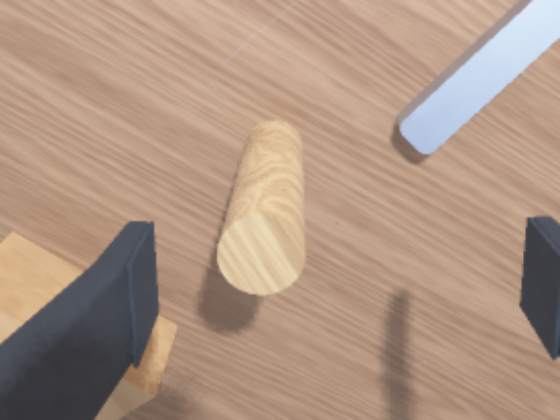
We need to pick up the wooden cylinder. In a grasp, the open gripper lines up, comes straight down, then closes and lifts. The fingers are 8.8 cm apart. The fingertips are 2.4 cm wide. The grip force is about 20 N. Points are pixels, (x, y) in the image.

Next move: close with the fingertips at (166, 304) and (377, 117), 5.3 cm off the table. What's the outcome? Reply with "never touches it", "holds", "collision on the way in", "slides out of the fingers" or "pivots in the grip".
holds
